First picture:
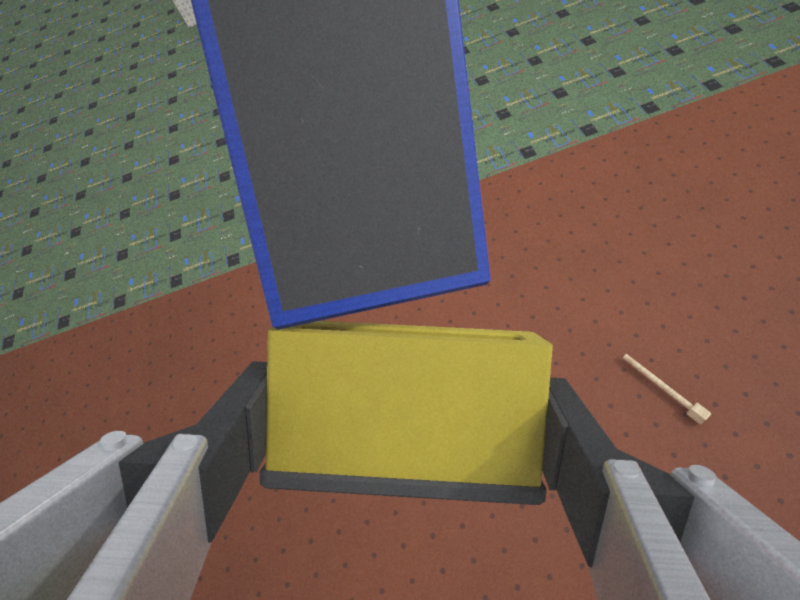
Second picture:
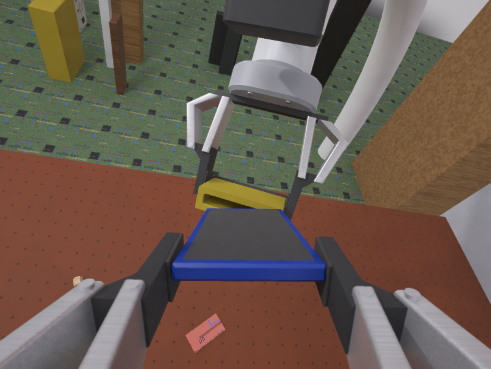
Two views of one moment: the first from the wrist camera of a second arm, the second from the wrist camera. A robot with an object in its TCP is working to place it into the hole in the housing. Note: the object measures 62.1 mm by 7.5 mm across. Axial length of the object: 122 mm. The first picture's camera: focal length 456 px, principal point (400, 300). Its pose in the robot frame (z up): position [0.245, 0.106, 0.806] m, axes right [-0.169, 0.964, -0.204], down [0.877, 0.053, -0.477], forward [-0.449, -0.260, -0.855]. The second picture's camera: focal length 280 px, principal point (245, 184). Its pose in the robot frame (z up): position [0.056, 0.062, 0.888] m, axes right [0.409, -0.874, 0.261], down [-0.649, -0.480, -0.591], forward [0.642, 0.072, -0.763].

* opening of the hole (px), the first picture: (409, 331)
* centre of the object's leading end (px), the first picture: (384, 304)
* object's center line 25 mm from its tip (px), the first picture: (368, 216)
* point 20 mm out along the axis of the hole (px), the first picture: (413, 261)
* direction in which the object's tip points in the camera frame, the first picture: [0.16, 0.95, 0.26]
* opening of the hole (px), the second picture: (237, 208)
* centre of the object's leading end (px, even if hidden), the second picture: (244, 212)
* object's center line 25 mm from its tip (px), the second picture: (244, 219)
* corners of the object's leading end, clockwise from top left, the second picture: (208, 209), (279, 210), (279, 216), (208, 215)
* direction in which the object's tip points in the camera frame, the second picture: [-0.02, -0.10, 0.99]
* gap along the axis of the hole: 7.4 mm
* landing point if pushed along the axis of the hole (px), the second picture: (246, 210)
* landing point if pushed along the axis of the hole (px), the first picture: (383, 330)
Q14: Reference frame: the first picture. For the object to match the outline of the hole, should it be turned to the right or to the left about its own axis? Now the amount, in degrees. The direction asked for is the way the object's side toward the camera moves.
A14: 13 degrees left
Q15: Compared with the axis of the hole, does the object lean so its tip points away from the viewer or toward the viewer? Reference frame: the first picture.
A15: away
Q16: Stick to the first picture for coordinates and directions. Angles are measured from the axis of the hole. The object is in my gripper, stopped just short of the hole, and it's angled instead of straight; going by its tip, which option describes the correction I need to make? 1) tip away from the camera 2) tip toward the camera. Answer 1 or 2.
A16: 2
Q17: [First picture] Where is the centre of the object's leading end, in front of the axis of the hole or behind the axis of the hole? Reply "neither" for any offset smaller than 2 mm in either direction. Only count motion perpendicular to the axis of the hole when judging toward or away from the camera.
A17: neither
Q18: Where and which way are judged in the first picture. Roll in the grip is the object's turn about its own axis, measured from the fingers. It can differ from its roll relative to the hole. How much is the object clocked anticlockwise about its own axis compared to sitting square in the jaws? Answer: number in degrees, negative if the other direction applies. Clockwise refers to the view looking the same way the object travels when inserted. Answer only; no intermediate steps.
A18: 0
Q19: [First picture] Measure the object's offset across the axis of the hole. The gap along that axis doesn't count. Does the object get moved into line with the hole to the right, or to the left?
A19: right
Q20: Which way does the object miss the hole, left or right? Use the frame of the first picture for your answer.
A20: left
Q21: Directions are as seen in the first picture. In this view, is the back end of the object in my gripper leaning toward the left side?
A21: Yes
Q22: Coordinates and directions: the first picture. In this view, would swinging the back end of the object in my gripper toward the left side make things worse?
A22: Yes
